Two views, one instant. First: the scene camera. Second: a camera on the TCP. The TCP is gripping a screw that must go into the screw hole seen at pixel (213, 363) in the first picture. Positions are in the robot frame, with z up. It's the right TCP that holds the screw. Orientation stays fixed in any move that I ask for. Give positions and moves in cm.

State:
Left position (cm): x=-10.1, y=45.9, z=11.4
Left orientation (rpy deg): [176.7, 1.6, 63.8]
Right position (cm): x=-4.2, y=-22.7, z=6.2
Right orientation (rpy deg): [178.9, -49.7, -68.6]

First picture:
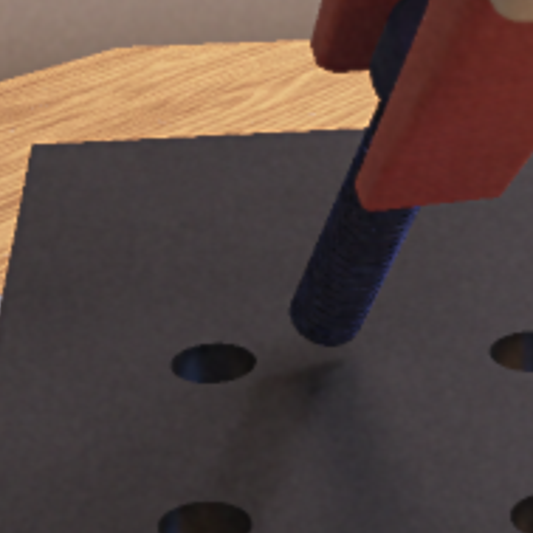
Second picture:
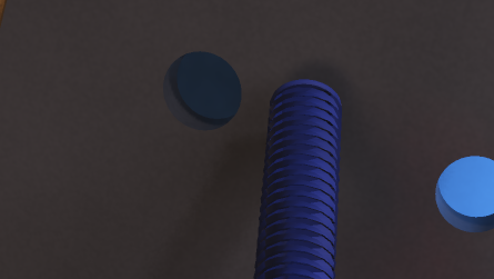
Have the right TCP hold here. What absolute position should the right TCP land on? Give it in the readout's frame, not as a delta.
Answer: x=-4.2, y=-22.7, z=6.2
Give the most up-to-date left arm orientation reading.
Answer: [176.7, 1.6, 63.8]
